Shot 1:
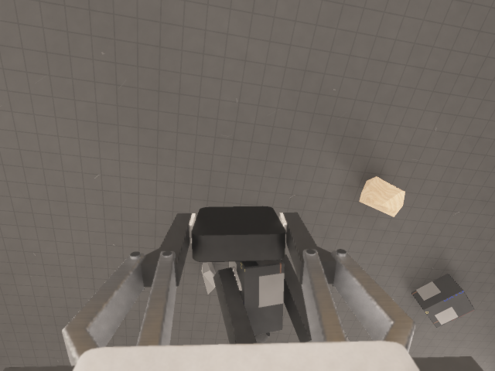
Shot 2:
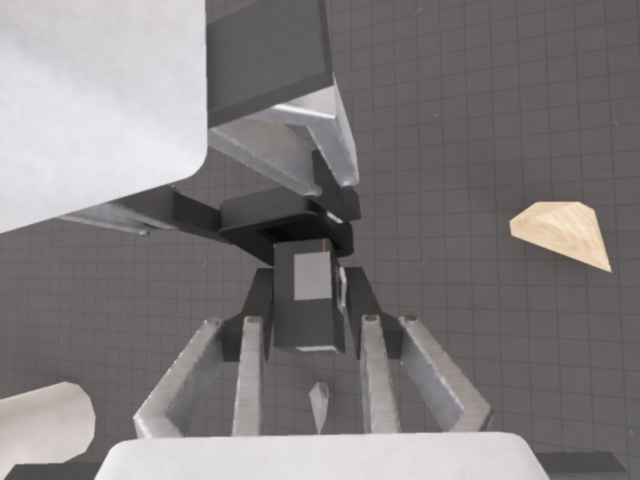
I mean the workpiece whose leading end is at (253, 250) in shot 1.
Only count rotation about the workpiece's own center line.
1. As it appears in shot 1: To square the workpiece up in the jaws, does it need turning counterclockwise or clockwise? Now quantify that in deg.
Counterclockwise, 12.0°
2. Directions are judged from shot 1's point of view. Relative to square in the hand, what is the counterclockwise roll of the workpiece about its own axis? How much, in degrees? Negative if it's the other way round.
-12.0
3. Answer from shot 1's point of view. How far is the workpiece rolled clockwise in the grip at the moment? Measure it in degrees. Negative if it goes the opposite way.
12.0
